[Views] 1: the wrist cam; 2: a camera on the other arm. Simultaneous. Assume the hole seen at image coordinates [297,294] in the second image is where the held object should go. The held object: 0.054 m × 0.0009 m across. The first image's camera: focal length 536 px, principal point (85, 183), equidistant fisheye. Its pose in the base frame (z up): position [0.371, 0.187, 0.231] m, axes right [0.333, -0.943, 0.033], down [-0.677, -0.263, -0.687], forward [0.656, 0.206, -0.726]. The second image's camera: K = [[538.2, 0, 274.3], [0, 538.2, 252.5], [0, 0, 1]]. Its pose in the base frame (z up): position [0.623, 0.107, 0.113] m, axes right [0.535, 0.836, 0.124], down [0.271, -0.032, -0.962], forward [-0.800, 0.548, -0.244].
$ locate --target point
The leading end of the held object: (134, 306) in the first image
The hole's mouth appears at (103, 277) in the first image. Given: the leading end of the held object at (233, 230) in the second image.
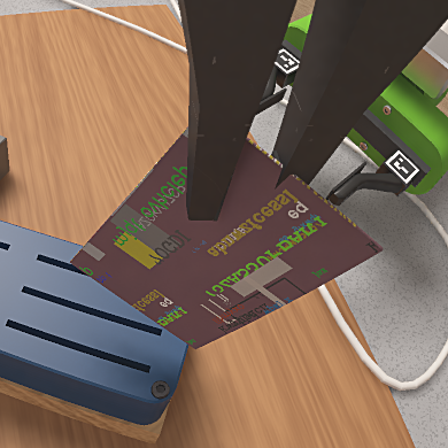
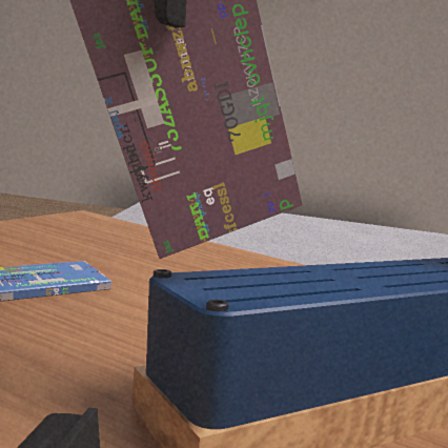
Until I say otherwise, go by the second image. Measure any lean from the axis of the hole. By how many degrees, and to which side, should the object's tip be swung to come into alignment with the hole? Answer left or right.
17 degrees, left
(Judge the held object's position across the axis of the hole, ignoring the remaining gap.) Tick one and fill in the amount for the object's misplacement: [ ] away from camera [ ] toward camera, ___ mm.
Away from camera, 6 mm
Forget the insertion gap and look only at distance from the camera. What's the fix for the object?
Move it toward the camera.
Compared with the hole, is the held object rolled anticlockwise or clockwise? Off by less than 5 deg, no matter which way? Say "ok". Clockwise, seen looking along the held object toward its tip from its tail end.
Clockwise
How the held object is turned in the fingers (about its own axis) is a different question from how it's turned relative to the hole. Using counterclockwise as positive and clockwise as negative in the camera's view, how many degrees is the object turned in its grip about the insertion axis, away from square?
-31°
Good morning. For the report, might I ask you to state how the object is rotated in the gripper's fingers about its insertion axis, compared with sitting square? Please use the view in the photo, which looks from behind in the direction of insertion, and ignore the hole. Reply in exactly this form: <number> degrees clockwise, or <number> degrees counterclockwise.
31 degrees clockwise
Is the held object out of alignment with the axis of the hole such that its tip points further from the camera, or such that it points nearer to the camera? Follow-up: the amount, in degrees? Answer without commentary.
Further, 13 deg
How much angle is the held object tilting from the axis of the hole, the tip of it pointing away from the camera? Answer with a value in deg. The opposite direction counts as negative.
13
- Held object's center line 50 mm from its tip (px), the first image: (214, 248)
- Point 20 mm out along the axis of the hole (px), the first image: (105, 251)
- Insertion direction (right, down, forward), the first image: [0.00, 0.62, 0.78]
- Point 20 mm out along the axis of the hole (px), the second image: (302, 236)
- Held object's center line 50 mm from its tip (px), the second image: (192, 82)
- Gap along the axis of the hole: 19 mm
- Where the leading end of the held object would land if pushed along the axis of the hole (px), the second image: (230, 285)
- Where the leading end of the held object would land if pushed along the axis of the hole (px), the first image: (130, 328)
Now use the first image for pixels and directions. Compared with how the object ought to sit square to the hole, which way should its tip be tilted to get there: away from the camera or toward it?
Toward it
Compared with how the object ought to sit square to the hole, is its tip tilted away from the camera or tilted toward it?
Away from the camera
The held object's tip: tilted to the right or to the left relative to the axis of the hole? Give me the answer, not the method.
Left
